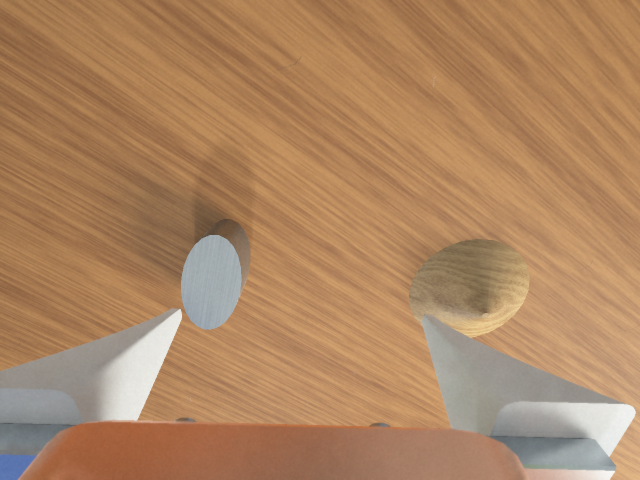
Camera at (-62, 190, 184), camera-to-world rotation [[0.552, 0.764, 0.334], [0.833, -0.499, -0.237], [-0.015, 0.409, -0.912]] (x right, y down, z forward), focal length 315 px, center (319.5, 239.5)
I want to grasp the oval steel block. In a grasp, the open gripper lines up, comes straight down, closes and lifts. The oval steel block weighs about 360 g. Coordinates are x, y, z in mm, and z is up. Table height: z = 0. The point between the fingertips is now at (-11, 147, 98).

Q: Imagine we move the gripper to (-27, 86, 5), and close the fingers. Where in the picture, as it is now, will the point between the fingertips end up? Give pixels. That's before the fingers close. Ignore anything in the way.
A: (218, 248)

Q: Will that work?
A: Yes

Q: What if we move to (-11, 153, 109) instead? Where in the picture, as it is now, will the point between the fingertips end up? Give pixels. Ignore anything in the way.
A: (314, 329)

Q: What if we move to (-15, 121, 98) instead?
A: (233, 342)

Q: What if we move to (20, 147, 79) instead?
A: (345, 335)

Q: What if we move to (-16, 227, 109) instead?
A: (559, 181)

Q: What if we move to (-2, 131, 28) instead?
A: (295, 260)

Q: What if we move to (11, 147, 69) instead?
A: (334, 308)

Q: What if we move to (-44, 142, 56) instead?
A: (254, 206)

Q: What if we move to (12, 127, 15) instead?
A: (304, 270)
